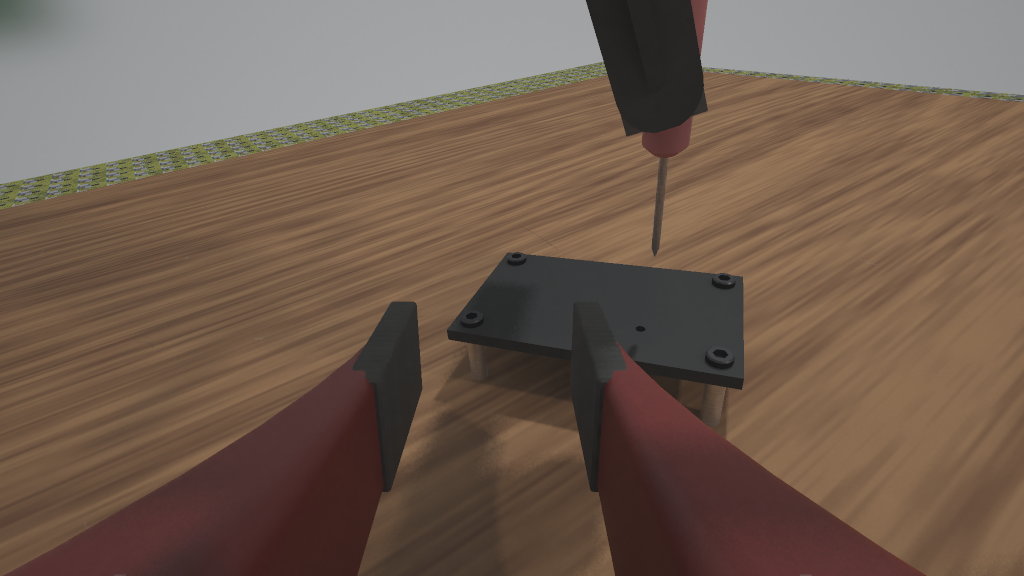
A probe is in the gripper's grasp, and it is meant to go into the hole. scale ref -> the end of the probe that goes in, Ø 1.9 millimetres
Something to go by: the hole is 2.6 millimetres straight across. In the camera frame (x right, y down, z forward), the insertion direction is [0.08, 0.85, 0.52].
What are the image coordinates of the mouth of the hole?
(640,328)
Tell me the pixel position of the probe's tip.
(654,256)
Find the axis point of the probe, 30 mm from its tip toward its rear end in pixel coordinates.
(665,145)
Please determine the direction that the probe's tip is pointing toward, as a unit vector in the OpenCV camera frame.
[0.11, 0.73, 0.67]
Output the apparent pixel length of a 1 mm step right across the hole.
3.8
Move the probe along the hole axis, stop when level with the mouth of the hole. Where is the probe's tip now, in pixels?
(649,326)
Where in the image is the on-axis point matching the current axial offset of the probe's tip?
(644,258)
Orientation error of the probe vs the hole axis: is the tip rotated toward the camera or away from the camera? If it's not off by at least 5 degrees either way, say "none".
Away
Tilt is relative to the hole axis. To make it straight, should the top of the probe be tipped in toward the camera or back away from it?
It should be tipped 11 degrees back away from the camera.
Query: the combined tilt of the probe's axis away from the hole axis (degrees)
11 degrees
